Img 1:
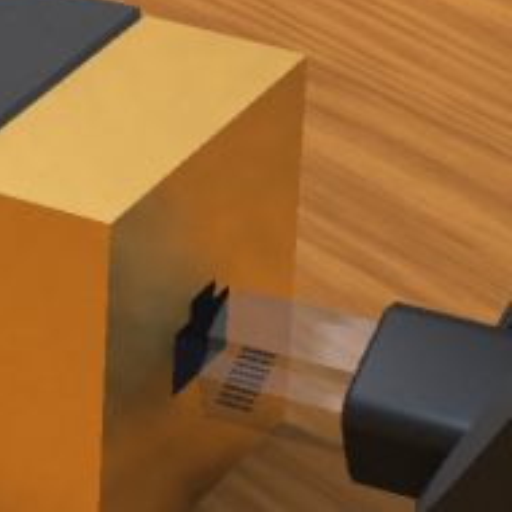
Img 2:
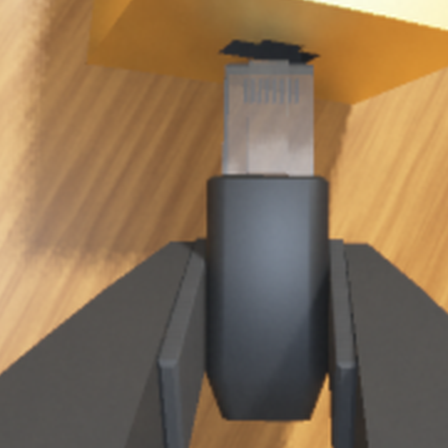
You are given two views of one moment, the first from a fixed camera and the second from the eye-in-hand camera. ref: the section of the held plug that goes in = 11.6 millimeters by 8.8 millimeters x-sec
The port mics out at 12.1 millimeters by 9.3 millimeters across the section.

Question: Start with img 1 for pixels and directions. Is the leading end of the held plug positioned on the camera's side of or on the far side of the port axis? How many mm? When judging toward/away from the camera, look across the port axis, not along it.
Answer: 1 mm to the far side

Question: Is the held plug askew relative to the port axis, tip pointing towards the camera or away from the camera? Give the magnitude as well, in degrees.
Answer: 3.0° towards

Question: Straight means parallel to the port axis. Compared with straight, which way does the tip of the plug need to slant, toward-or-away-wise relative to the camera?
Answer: Away from the camera

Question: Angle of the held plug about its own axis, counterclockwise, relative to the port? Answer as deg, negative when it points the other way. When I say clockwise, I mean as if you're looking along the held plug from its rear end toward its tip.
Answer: 23.2

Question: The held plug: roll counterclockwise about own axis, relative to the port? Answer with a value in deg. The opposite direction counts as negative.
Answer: 23.2

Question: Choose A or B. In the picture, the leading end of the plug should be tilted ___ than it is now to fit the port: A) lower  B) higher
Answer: B

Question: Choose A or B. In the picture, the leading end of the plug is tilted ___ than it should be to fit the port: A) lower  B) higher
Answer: A
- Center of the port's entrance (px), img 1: x=200, y=341
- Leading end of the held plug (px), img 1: x=221, y=351
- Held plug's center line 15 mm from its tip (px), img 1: x=370, y=390
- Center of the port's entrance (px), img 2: x=268, y=53
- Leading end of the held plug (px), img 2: x=270, y=69
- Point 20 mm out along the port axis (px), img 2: x=258, y=202
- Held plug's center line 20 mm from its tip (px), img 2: x=268, y=218
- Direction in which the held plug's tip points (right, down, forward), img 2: [0.01, -1.00, 0.05]
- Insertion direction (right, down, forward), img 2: [0.06, -0.99, 0.08]
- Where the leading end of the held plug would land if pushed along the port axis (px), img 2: x=271, y=56
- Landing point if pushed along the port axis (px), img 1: x=203, y=346
